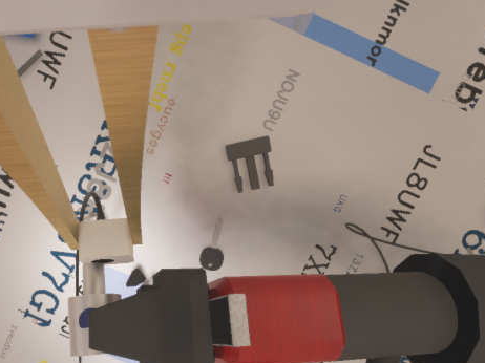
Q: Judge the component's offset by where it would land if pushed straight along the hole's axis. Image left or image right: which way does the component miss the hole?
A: Image left

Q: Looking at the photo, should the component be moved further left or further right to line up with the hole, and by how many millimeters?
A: Further right, 4.3 mm
